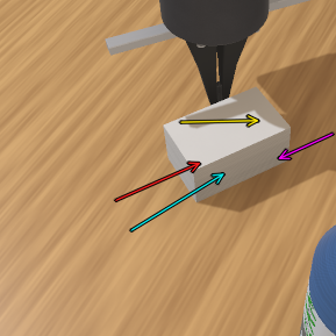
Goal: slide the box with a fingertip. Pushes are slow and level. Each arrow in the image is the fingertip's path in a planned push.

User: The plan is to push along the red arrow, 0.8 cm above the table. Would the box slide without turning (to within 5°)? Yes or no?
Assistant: Yes
